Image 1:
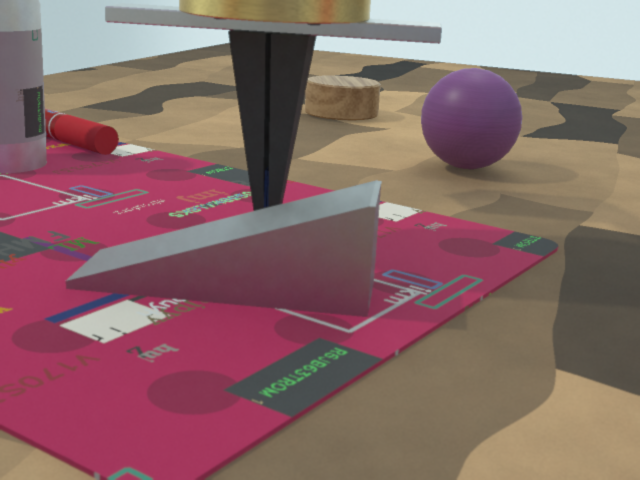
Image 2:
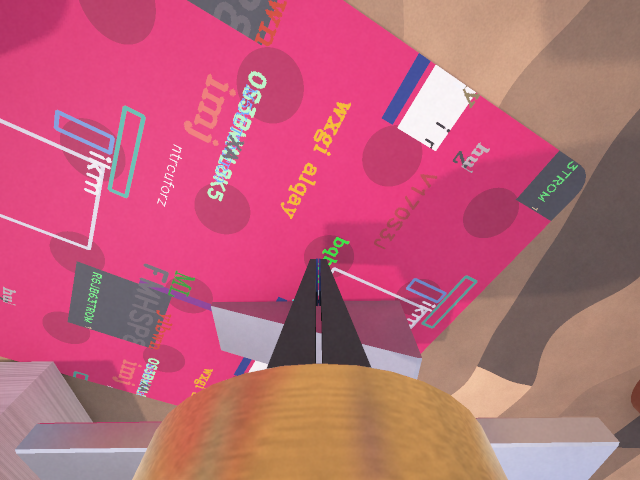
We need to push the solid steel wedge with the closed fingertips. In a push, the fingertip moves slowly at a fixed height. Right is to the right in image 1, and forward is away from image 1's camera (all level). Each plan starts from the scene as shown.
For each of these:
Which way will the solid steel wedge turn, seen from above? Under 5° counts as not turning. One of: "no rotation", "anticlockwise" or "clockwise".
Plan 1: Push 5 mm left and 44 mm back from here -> anticlockwise
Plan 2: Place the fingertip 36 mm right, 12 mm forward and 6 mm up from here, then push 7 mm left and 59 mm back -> clockwise
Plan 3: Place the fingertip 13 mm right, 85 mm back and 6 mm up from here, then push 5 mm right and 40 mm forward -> anticlockwise
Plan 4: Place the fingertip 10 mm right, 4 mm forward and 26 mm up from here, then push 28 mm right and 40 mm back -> clockwise
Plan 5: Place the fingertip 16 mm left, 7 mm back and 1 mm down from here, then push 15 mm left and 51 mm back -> anticlockwise
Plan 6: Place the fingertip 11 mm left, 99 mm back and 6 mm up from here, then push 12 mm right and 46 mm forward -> no rotation
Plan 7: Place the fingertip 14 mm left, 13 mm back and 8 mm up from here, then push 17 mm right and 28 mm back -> no rotation
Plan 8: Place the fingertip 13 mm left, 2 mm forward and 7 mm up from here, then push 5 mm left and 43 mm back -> anticlockwise
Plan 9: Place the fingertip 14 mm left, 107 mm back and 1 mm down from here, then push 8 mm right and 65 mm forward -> clockwise
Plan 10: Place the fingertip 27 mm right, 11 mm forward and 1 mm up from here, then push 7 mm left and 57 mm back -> clockwise
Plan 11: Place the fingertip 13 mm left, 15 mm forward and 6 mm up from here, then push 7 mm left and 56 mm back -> anticlockwise
